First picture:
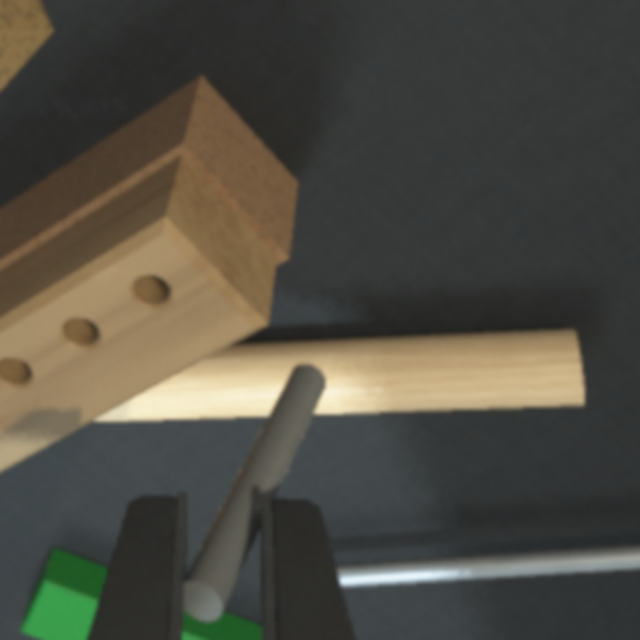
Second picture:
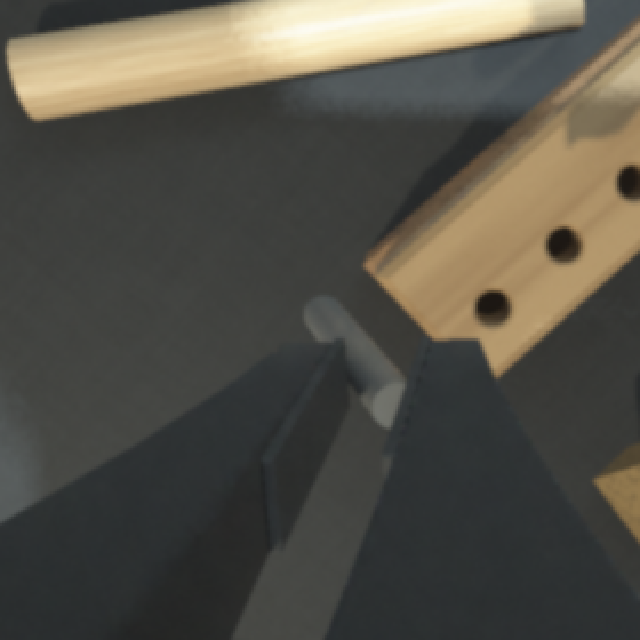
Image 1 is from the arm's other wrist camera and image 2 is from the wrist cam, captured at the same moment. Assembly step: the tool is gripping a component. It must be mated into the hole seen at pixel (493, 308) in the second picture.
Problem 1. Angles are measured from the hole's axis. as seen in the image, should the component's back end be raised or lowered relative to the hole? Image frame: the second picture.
it should be raised.

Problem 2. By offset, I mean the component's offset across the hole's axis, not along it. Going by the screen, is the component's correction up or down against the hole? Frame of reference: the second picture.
The correction is down on the screen.

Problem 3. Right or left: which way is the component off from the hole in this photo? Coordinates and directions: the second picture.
It's off to the left.

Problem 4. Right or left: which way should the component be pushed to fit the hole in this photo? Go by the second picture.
It should be pushed to the right.

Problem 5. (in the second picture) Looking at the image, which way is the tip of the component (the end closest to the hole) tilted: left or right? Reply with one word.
left

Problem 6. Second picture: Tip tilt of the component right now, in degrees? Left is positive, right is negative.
+14°

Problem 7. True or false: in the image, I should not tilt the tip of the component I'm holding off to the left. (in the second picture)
True
